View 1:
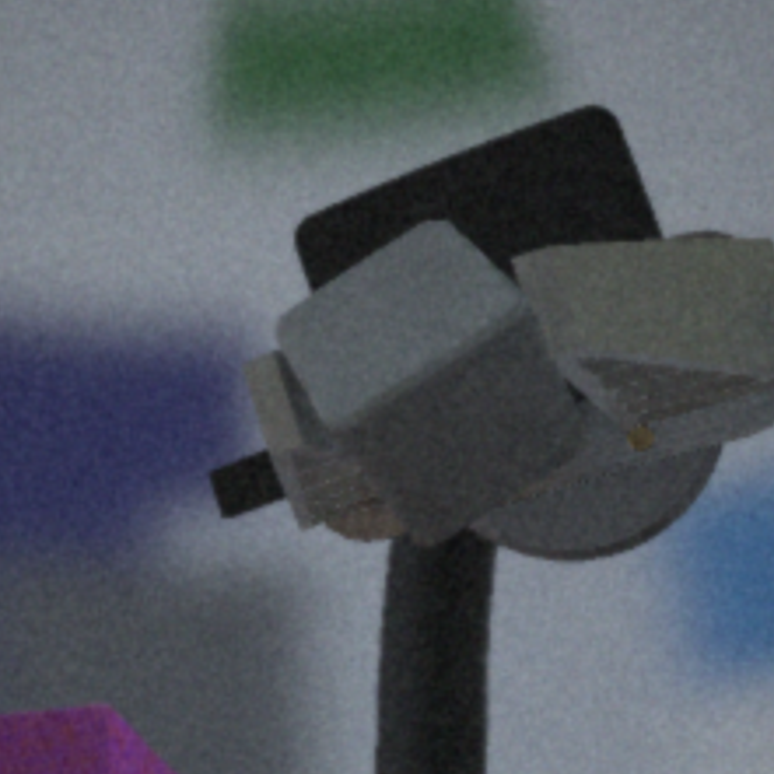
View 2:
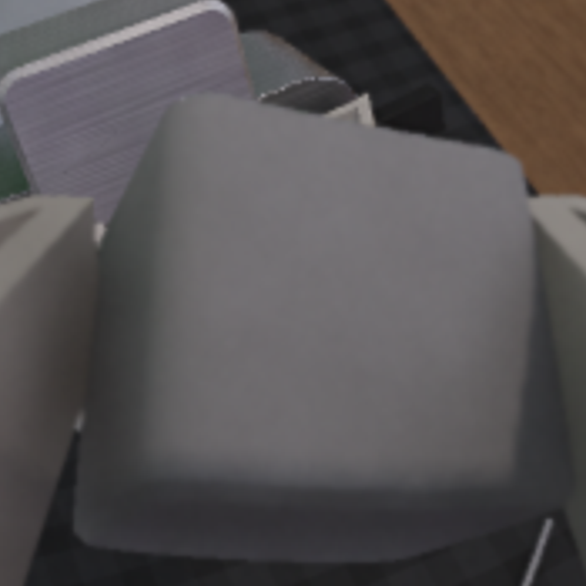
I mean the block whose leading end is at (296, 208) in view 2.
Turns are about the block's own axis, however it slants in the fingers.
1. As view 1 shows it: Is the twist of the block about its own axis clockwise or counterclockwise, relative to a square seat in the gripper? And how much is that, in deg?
Counterclockwise, 22 deg

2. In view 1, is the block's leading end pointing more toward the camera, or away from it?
Toward

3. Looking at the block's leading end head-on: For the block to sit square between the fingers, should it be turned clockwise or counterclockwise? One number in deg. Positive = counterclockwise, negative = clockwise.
-22

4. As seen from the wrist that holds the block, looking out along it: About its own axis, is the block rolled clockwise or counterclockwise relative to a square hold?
Clockwise
